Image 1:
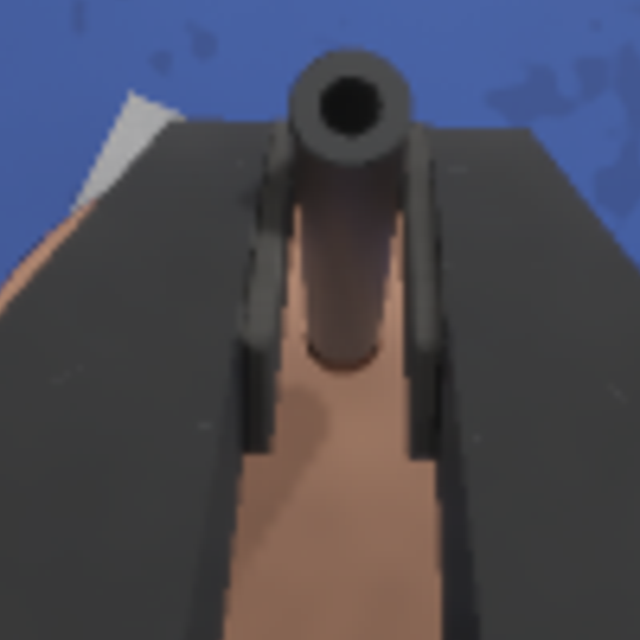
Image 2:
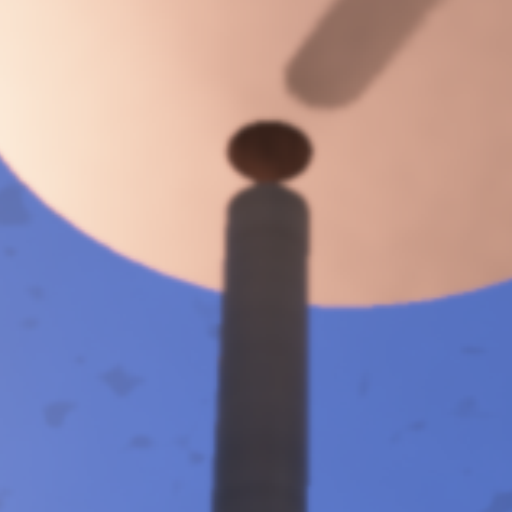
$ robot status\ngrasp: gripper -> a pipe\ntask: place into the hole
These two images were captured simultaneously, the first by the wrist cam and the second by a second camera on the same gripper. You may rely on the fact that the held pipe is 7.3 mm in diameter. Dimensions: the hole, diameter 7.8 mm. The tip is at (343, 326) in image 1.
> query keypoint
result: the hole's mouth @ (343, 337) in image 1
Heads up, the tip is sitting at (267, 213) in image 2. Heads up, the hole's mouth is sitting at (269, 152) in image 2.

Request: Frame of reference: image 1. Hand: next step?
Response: It's lined up and straight, so slide it straight in.
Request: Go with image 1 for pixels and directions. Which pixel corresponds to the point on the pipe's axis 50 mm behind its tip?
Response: (348, 193)
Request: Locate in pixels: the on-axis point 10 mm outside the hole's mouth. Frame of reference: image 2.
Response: (267, 234)
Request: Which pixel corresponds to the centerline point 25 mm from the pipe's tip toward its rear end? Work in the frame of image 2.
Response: (261, 448)
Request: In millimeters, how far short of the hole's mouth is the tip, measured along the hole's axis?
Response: 7.6 mm
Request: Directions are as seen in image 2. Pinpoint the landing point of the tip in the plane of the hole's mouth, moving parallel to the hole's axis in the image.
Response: (269, 150)
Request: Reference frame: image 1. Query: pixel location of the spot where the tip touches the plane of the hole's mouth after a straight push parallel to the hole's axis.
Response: (343, 339)
